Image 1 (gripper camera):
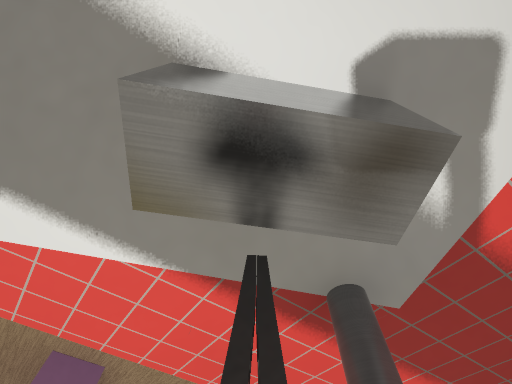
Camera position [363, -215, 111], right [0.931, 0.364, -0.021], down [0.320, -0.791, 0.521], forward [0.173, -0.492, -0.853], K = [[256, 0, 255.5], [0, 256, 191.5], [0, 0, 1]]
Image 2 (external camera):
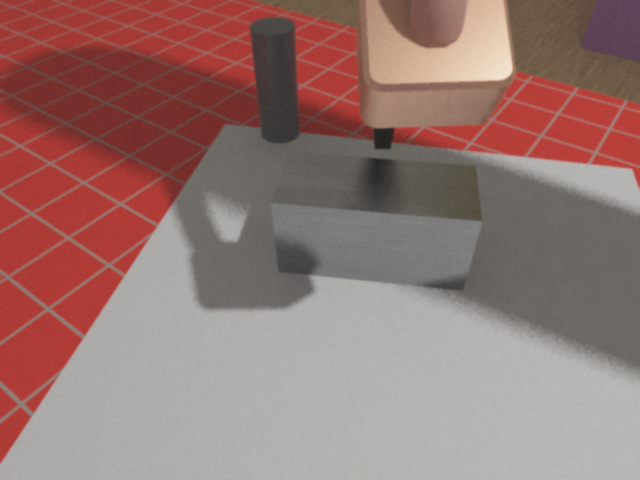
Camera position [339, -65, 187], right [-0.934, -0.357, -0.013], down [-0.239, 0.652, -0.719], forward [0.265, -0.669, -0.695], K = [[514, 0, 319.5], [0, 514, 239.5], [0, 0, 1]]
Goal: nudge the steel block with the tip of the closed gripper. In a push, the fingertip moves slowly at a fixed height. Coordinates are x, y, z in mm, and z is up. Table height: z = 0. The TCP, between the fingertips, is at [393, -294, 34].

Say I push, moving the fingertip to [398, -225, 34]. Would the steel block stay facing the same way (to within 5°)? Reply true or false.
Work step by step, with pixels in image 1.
The push goes from [256, 264] to [356, 119].
In image 1, it goes mostly up.
The center of mass is at [277, 148]. Projected to the push's height, it's at [279, 161].
The push's line passes right of the center of mass.
Pushing up, right of the center of mass, turns it counterclockwise.
Answer: false

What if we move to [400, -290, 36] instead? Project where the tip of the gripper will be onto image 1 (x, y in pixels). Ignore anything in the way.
[275, 269]

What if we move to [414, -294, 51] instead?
[307, 315]

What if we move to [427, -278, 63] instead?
[369, 330]

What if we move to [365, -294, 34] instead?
[194, 246]
